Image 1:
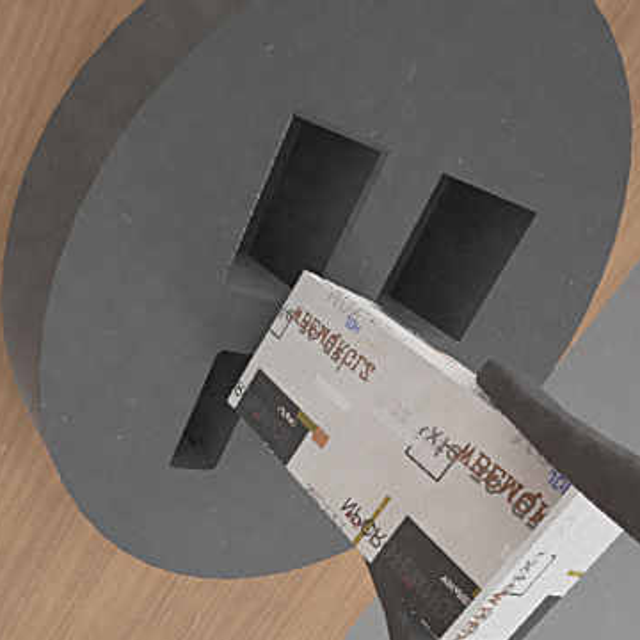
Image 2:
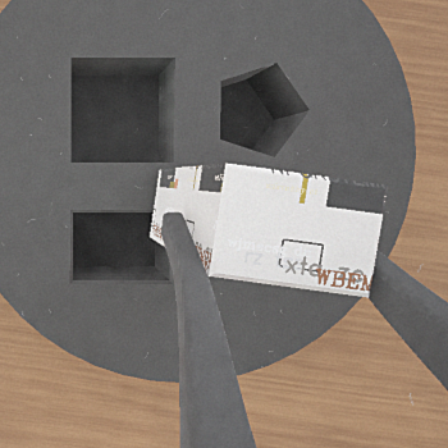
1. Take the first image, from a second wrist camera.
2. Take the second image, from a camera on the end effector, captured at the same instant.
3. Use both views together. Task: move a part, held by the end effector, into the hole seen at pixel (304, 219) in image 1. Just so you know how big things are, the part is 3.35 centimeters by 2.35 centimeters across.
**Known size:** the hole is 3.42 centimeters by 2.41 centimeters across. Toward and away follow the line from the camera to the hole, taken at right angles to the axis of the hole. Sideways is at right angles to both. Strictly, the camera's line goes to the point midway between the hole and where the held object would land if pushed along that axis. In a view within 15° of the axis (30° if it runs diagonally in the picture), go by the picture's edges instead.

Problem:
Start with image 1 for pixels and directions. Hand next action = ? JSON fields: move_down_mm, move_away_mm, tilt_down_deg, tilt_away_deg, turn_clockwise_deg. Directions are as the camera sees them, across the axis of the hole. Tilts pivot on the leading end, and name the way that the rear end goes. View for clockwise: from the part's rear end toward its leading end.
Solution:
{"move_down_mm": -22.5, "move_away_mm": -21.0, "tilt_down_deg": 0, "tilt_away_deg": 0, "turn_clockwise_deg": -8}

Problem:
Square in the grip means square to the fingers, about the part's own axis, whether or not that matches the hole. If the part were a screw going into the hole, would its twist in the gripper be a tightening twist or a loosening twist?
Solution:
It would be a tightening twist of 8 degrees.

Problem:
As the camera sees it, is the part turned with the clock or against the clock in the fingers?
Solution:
with
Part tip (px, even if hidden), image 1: [298, 349]
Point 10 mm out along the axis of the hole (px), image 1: [332, 237]
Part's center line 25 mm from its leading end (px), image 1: [362, 406]
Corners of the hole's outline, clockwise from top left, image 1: [296, 116], [385, 153], [311, 304], [225, 284]
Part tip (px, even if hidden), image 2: [202, 209]
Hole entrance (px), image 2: [121, 247]
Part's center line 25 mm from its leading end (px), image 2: [224, 214]
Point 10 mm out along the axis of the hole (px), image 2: [125, 251]
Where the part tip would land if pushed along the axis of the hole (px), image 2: [201, 209]
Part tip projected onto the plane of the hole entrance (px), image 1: [295, 347]

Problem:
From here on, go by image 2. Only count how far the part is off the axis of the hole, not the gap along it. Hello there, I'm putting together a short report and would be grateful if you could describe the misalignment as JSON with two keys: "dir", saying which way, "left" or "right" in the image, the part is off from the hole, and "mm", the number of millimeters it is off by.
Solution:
{"dir": "right", "mm": 27.7}

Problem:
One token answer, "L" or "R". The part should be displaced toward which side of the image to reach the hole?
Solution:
L
